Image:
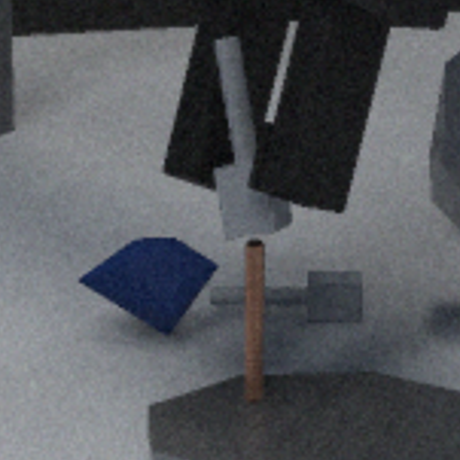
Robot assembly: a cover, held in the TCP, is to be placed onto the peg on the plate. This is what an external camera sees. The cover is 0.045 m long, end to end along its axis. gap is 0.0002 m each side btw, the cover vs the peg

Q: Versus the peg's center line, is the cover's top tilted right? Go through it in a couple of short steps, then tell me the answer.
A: Lower end at [259, 231]
30 mm back along its center line: [237, 102]
If it were straight, that would be at [259, 101]
The difference has a component of 22.6 px left
At about 4.38 px/mm, that's 22.6 / 4.38 = 5.2 mm
Its top leans asin(5.2 / 30) = 10° that way, so its lower end points right
So: no
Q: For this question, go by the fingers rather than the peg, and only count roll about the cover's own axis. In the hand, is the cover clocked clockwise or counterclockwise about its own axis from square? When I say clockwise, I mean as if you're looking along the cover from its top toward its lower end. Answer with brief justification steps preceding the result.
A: Across its lower end, its midline runs from [234, 235] to [285, 227]
Square in the fingers, that would run from [240, 233] to [279, 229]
So it's rolled about 25° counterclockwise
So: counterclockwise
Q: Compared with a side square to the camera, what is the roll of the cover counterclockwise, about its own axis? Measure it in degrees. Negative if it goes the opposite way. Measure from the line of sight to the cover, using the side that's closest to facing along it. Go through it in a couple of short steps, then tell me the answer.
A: Across its lower end, its midline runs from [234, 235] to [285, 227]
Square to the camera, that would run from [232, 236] to [286, 226]
So it's rolled about 19° clockwise
So: -19
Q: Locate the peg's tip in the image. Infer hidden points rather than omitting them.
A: [254, 240]
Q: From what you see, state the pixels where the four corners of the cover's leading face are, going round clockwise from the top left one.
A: [224, 240], [243, 230], [294, 223], [276, 232]
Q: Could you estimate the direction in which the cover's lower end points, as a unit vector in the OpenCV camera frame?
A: [0.18, 0.96, 0.19]
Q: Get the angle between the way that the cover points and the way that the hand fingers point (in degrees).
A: 26
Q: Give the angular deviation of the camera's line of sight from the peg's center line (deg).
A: 78
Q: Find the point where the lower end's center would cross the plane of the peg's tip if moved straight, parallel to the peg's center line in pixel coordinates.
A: [259, 240]
